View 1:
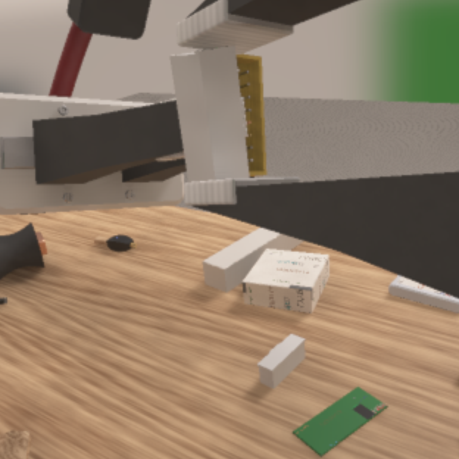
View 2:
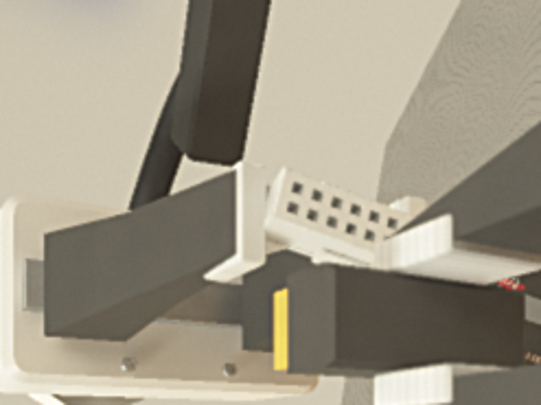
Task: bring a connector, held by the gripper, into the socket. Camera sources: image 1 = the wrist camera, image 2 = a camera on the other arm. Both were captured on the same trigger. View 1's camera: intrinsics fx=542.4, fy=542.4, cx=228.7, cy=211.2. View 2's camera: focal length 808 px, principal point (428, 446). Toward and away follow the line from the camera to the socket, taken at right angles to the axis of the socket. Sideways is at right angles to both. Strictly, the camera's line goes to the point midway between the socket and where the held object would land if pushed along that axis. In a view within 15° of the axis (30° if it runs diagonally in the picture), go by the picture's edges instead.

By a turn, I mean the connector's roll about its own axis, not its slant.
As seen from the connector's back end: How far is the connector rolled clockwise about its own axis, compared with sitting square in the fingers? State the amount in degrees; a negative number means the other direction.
-13.5
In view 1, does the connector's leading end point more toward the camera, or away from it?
Away
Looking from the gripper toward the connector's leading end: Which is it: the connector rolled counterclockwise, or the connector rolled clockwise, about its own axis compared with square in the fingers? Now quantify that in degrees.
Counterclockwise, 13.5°
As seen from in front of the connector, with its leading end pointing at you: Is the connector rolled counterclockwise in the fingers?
No
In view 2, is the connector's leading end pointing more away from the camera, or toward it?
Toward
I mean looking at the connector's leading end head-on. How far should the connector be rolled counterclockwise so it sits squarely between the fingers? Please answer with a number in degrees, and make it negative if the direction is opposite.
13.5
